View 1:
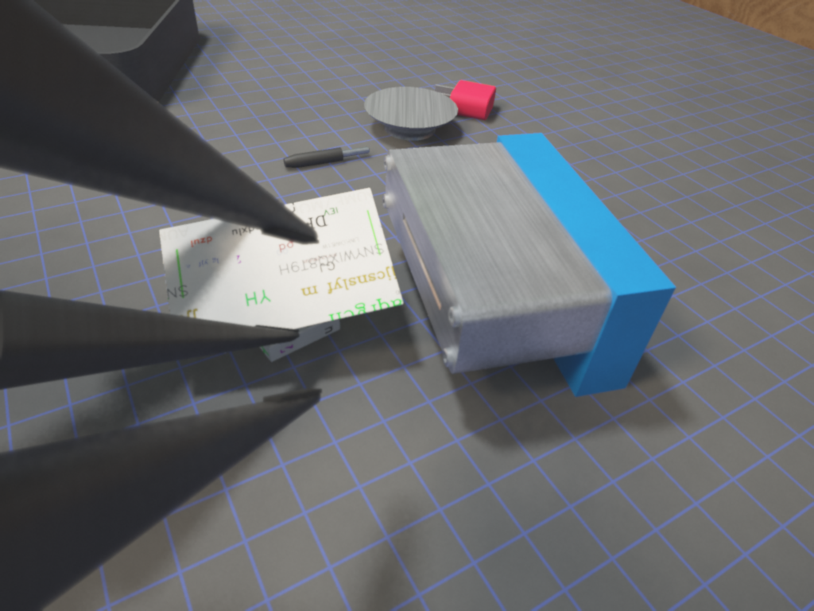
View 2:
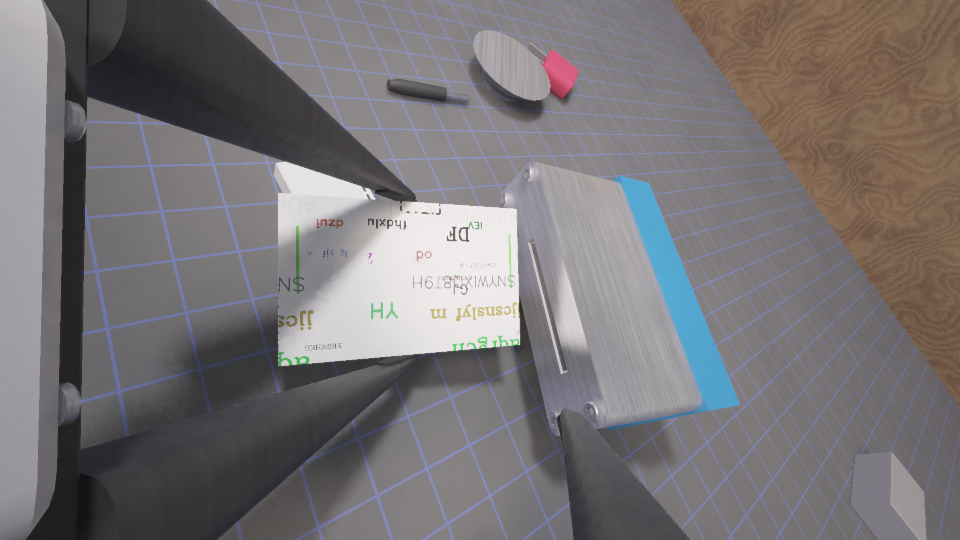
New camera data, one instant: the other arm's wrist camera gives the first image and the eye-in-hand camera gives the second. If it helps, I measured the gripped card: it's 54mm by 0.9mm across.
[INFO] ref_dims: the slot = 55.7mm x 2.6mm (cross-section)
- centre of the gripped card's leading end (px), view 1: x=386, y=243
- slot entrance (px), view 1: x=420, y=257
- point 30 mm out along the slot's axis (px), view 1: x=344, y=265
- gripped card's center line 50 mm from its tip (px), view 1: x=261, y=270
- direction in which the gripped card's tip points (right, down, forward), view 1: [0.96, -0.22, 0.14]
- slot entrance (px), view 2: x=546, y=302
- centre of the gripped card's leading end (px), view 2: x=517, y=276
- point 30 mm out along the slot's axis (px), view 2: x=482, y=300
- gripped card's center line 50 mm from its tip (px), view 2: x=392, y=277
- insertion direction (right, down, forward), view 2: [0.86, 0.06, 0.51]
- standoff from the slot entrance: 11 mm
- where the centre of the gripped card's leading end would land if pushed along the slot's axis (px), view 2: x=540, y=277
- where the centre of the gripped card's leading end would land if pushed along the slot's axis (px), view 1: x=413, y=240
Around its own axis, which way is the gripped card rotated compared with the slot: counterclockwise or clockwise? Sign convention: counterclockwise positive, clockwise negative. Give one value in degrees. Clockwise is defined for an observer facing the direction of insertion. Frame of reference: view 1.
-23
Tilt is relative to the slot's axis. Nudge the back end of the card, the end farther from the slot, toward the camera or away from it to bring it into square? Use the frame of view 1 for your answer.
Toward the camera
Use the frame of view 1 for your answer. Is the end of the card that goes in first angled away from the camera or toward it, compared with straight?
toward
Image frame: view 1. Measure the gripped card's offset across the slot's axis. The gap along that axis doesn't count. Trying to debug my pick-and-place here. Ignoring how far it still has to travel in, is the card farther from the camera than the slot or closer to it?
Farther
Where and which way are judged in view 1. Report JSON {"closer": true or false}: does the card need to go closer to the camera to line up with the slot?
{"closer": true}
